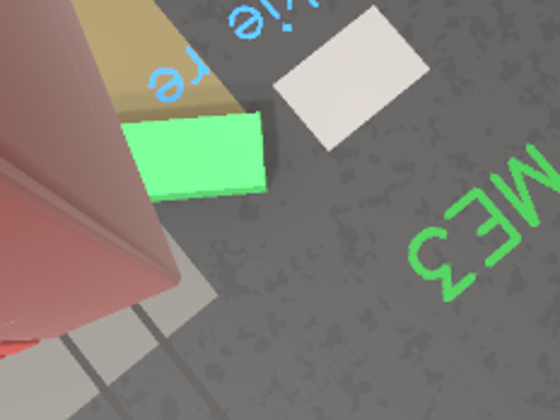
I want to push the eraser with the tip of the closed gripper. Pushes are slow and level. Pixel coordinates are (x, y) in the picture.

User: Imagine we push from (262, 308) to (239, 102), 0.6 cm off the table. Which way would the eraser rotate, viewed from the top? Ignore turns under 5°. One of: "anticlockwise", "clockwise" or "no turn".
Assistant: anticlockwise
